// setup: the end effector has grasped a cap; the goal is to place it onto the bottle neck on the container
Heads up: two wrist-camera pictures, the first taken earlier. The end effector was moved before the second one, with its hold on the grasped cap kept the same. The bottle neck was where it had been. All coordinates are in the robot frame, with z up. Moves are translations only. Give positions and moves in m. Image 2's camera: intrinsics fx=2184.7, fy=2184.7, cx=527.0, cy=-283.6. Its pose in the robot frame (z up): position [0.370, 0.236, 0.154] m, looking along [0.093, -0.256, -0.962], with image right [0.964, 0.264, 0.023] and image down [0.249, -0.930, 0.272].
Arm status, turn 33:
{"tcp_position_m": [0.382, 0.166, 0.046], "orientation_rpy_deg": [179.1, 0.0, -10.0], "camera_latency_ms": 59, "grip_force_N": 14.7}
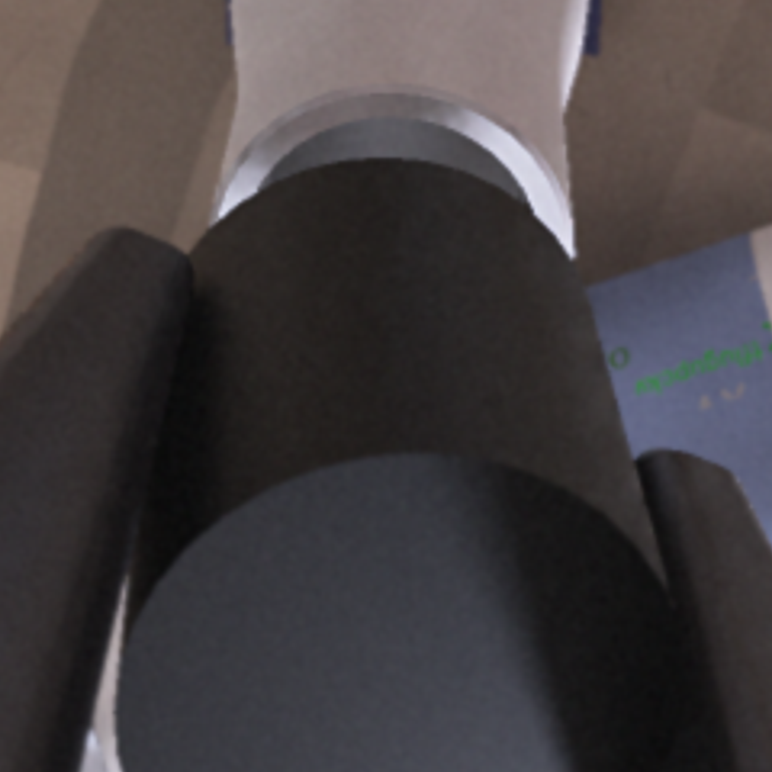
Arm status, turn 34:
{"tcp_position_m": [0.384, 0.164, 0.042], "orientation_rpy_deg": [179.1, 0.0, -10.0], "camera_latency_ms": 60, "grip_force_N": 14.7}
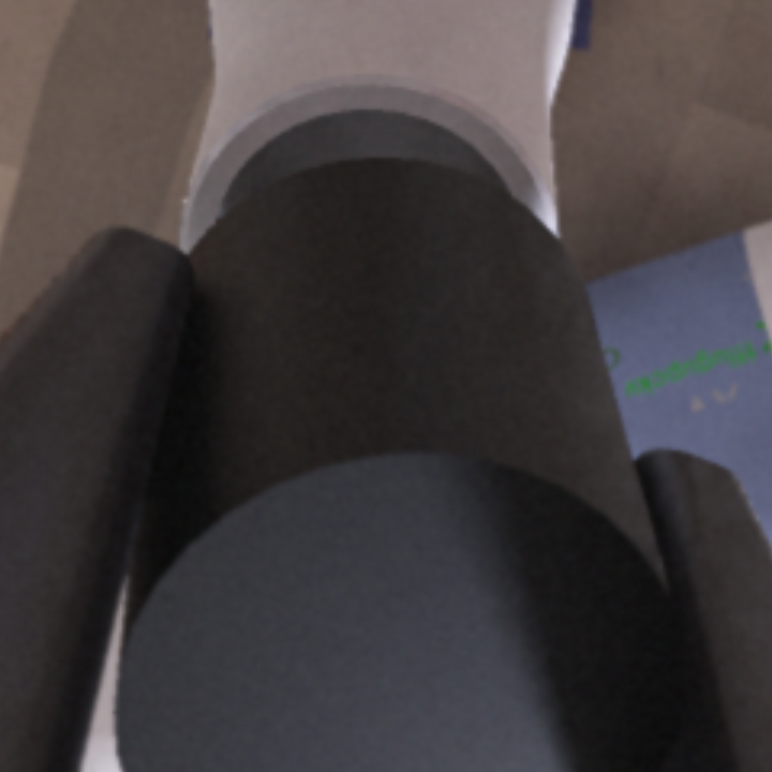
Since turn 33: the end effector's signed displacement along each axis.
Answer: [0.002, -0.002, -0.004]
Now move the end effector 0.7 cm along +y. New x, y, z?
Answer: [0.384, 0.171, 0.042]
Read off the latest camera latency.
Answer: 60 ms
